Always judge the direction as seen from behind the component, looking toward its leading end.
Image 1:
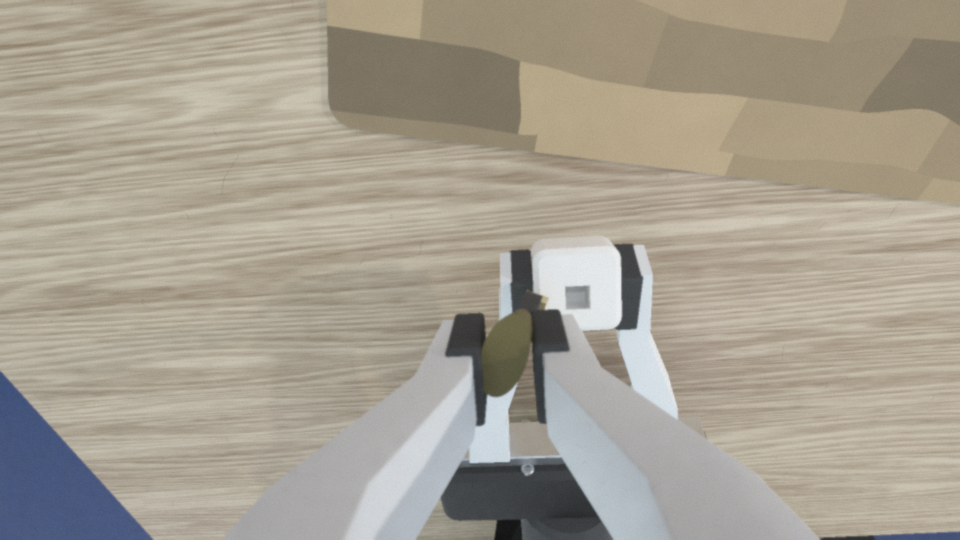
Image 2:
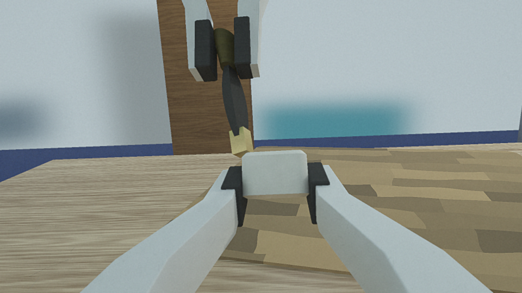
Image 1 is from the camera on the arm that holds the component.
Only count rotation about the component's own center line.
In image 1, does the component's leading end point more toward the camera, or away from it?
Away
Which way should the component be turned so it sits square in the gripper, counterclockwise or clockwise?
Counterclockwise
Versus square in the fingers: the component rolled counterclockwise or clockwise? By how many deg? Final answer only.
21° clockwise
